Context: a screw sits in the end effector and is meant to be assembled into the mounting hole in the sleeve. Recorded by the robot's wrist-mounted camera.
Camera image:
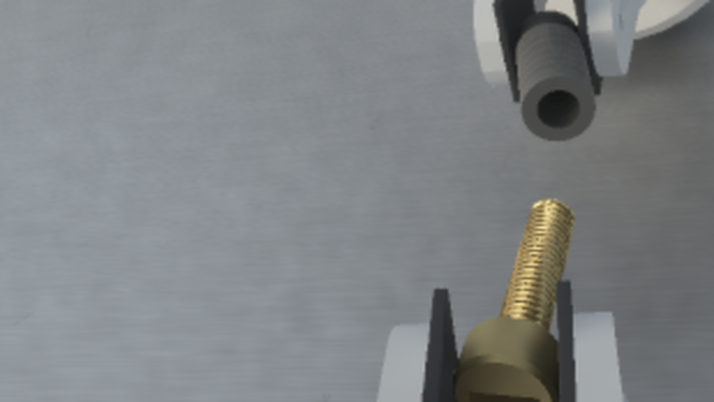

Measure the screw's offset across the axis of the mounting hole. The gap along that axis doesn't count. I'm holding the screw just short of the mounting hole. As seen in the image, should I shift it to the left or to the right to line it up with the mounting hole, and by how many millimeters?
To the right, 3 mm

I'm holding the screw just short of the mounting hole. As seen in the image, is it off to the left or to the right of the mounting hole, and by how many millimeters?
To the left, 3 mm

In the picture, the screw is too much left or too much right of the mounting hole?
Too much left

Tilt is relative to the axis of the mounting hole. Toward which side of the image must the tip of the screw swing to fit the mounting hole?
Left
